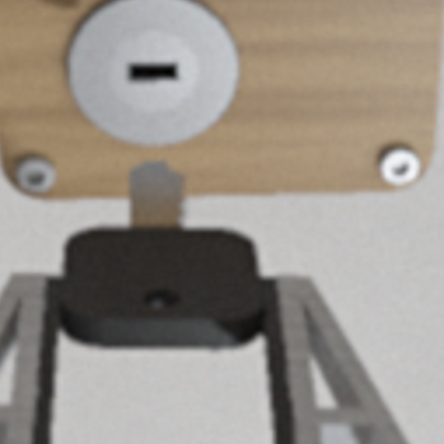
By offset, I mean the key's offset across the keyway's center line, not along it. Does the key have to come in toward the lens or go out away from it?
in

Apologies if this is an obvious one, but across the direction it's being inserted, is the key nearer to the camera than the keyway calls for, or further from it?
further

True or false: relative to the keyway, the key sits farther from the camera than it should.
True

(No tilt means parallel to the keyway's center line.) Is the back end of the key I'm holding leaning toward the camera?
Yes.

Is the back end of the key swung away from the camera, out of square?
No
